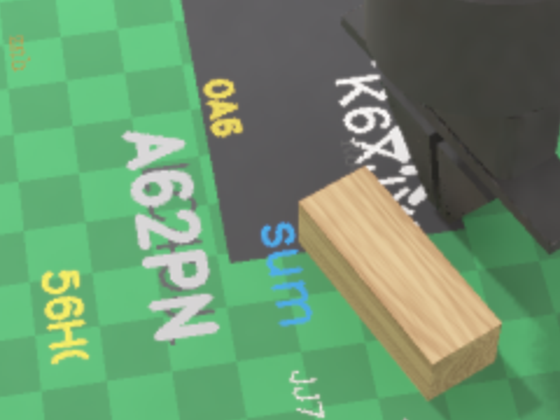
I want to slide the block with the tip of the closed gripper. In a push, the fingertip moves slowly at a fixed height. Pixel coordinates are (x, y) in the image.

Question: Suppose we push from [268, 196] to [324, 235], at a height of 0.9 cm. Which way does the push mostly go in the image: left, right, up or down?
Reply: right

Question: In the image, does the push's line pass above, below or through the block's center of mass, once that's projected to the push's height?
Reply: Through it

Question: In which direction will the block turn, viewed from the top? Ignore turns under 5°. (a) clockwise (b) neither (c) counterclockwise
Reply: b
